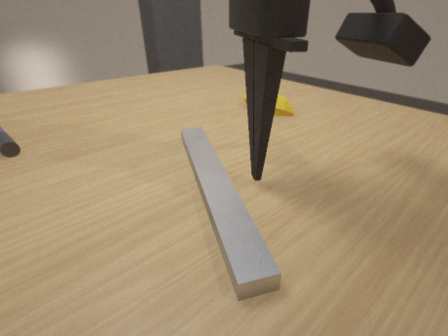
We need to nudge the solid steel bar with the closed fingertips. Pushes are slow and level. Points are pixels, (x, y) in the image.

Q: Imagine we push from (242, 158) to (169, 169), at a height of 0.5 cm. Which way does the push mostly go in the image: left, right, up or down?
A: left

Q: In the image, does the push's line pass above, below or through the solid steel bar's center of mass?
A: Above it

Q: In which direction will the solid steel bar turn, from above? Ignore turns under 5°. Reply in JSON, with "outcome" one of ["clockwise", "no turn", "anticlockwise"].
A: {"outcome": "anticlockwise"}
